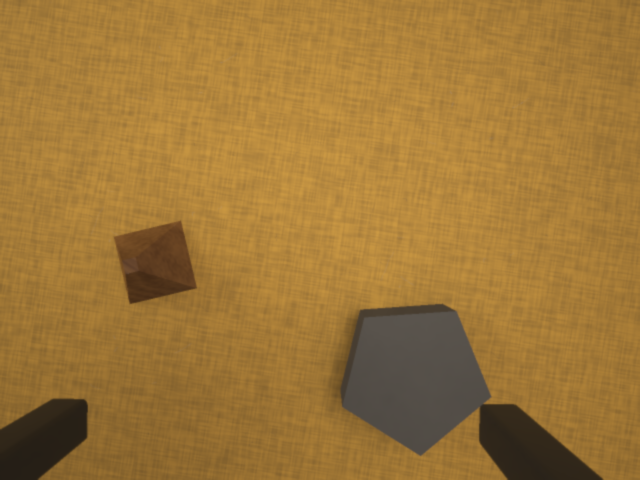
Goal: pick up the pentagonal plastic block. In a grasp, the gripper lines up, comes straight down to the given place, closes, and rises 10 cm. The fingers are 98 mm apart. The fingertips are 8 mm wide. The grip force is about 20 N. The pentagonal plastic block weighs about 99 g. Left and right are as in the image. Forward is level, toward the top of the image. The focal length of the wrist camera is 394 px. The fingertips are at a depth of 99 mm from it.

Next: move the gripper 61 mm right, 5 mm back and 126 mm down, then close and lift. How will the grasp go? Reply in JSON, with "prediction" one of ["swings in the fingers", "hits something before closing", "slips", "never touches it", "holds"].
{"prediction": "holds"}

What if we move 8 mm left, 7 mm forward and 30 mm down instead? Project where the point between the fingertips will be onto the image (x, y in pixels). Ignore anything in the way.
(266, 358)

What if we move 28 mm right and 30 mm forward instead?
(393, 303)

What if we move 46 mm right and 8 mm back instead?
(466, 454)

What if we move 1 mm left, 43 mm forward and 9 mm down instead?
(281, 250)

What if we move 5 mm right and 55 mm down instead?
(310, 357)

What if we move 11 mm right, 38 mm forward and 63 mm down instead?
(326, 258)

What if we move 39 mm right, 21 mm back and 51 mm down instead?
(399, 416)
